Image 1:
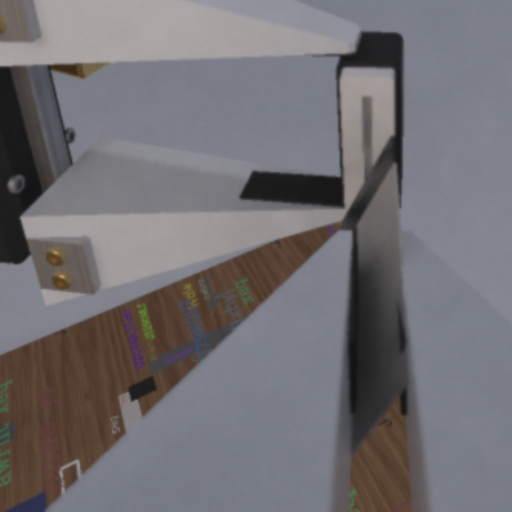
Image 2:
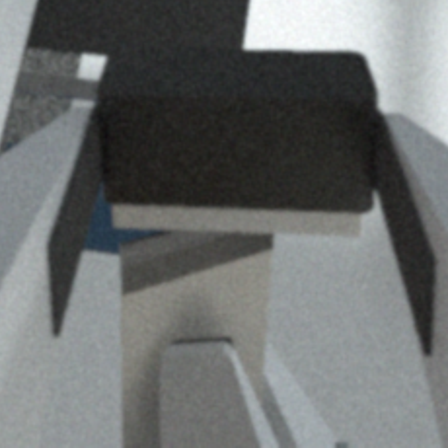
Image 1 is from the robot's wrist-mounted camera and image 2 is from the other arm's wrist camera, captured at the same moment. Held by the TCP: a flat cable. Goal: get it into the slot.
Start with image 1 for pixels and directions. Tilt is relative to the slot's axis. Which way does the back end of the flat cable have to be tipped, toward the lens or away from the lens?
Toward the lens

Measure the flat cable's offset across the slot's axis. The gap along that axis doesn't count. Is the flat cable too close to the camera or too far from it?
Too far

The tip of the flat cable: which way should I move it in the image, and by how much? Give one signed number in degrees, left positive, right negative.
-5°

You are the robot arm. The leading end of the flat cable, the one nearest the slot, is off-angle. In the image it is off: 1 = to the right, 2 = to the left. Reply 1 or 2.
2

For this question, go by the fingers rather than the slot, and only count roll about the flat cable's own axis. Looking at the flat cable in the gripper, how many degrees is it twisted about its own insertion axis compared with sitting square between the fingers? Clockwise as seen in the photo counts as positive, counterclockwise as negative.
26°

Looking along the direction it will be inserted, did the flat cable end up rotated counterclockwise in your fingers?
No

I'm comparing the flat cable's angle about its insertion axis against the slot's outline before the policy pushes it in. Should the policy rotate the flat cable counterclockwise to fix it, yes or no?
Yes.

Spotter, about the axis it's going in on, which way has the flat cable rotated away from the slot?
Clockwise
